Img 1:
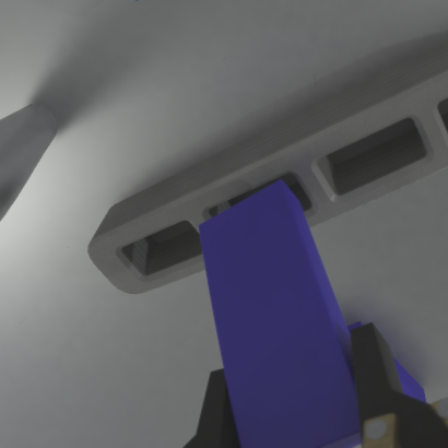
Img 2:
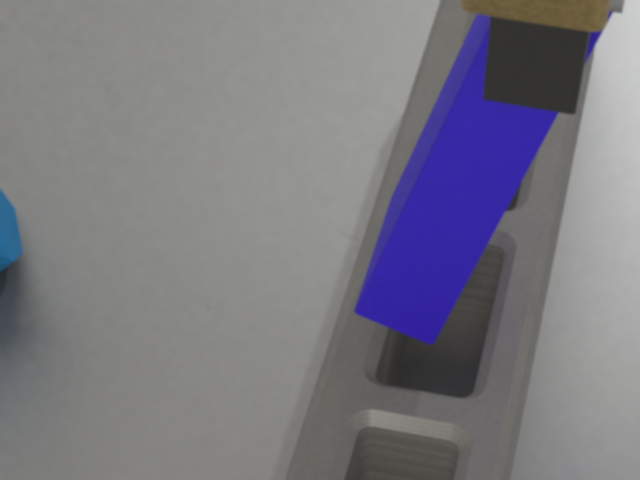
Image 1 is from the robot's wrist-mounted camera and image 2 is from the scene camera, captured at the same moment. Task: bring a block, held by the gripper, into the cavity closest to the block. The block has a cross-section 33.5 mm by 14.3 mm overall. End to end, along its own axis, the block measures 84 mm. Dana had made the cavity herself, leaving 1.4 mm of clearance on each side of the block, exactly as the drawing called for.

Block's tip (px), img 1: (248, 213)
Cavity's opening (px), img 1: (259, 212)
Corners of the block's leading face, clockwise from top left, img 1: (197, 225), (281, 178), (300, 201), (220, 244)
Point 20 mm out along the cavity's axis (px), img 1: (254, 247)
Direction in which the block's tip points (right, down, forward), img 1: [-0.26, -0.60, 0.76]
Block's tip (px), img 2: (411, 267)
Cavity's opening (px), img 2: (442, 304)
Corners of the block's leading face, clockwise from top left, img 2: (391, 195), (464, 225), (432, 346), (352, 313)
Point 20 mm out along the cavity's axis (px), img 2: (445, 225)
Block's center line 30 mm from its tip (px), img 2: (475, 138)
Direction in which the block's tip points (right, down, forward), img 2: [-0.30, 0.70, 0.65]
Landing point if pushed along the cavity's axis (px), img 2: (411, 298)
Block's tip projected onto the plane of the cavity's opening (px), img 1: (251, 200)

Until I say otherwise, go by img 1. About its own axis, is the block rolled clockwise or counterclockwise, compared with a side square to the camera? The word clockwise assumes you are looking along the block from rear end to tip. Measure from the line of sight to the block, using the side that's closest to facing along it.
Counterclockwise

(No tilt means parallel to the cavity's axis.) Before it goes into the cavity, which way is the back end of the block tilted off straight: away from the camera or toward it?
The back end is tilted 9° away from the camera.

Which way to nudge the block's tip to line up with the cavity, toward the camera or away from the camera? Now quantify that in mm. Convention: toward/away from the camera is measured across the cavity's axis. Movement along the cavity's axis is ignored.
Away, 4.6 mm

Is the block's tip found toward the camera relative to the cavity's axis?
Yes

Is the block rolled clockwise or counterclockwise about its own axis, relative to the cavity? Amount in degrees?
0 deg

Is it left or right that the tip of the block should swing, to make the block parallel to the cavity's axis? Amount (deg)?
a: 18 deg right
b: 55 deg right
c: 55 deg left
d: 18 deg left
a

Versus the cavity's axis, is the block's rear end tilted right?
Yes
